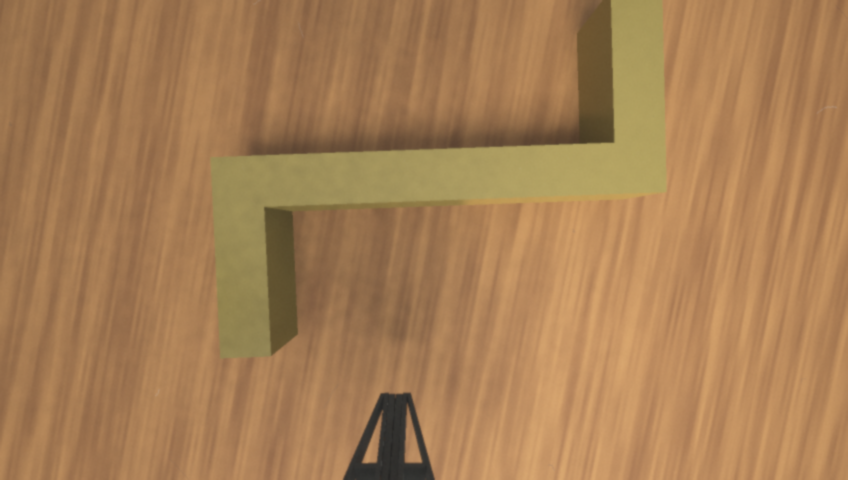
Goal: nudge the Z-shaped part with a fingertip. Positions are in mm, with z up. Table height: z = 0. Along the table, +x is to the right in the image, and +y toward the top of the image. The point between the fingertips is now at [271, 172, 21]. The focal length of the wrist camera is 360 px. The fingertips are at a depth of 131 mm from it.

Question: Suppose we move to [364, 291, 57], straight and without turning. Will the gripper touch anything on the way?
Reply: No.

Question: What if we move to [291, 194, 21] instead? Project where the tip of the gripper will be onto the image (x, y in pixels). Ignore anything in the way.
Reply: [451, 337]
